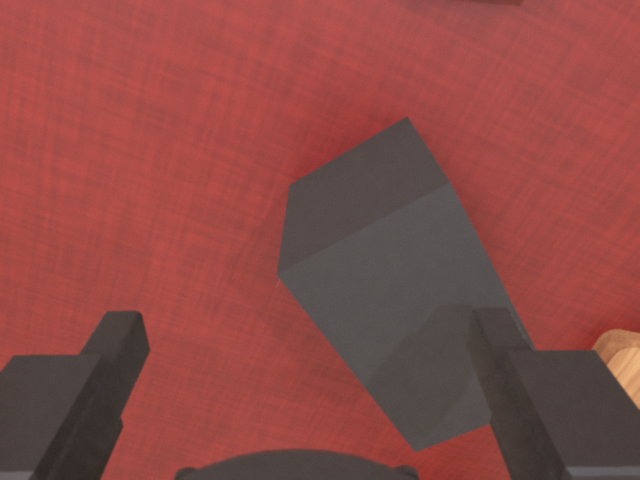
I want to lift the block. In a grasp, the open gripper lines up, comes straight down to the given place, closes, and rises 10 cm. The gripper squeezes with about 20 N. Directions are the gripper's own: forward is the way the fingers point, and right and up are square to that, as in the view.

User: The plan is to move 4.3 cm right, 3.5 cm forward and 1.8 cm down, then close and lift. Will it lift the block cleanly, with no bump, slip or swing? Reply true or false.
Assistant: true

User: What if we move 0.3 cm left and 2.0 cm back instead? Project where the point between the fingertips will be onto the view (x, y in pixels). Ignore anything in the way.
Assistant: [293, 379]

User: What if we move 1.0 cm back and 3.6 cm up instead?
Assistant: [302, 234]

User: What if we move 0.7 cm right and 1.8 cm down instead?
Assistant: [332, 374]

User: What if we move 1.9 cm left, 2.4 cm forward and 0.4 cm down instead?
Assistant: [253, 293]
